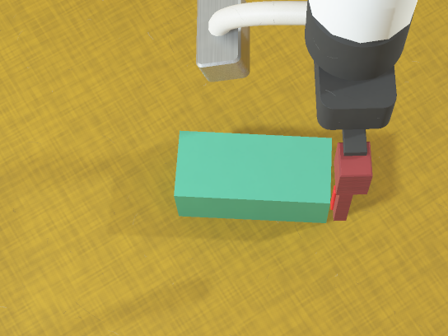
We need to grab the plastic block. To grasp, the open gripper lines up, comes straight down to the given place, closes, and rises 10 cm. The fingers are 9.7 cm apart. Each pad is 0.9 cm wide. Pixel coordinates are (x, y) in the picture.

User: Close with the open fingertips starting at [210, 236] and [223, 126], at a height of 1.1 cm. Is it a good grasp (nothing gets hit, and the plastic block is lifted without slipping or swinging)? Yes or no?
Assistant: Yes
